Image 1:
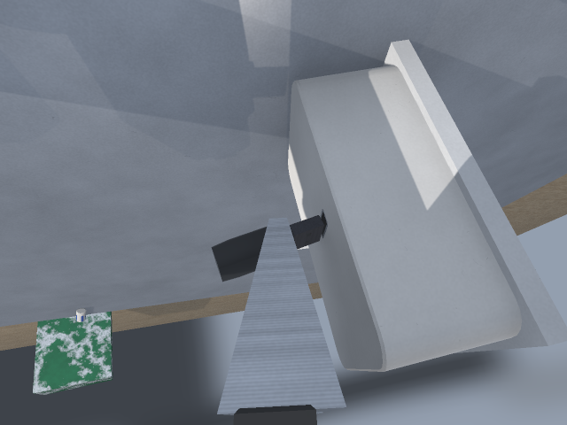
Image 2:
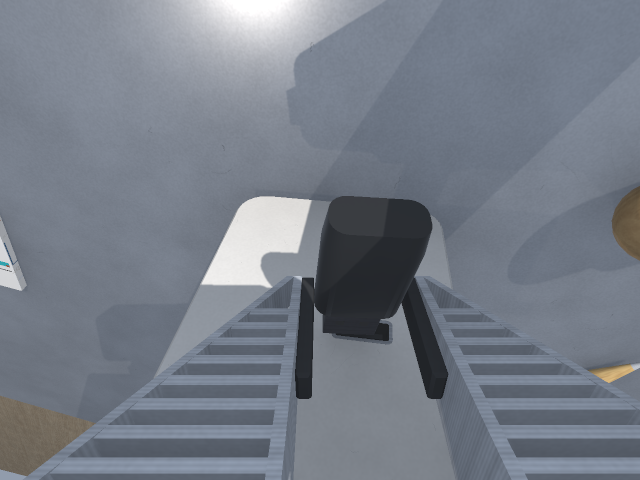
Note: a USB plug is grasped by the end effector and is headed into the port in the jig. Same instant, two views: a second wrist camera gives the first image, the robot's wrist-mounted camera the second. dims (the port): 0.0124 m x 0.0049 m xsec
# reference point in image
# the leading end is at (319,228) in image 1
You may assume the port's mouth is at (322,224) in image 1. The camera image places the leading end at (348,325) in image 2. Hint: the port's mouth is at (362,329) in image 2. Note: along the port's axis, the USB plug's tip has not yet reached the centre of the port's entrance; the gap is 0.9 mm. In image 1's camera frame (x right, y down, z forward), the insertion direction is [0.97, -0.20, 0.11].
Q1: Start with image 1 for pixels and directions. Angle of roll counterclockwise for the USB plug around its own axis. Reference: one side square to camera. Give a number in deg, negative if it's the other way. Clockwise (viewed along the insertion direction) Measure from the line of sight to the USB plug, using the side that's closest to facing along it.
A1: +25
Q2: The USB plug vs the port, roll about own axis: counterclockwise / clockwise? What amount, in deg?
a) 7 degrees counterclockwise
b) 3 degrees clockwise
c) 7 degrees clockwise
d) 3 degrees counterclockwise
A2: a
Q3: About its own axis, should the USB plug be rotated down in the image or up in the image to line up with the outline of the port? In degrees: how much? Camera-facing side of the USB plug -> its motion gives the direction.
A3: down, 7 degrees
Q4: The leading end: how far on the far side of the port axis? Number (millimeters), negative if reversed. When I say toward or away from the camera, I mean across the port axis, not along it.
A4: +3.2
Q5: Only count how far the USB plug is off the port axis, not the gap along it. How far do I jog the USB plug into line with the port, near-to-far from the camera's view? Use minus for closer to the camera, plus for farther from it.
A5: -3.2 mm
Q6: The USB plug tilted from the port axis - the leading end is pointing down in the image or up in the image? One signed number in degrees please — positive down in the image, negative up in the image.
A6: -7
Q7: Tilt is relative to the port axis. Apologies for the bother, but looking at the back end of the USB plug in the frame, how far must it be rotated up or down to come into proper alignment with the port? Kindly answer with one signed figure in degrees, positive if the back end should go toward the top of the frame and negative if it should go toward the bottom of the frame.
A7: +7°
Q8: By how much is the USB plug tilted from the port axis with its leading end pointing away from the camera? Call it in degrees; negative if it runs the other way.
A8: +8
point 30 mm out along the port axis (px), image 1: (238,241)
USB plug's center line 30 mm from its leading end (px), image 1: (240,256)
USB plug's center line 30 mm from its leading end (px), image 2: (370,248)
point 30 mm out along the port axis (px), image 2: (376,231)
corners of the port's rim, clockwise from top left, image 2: (337,318), (388,324), (389,341), (334,335)
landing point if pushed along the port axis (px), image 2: (347,327)
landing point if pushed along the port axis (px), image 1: (321,227)
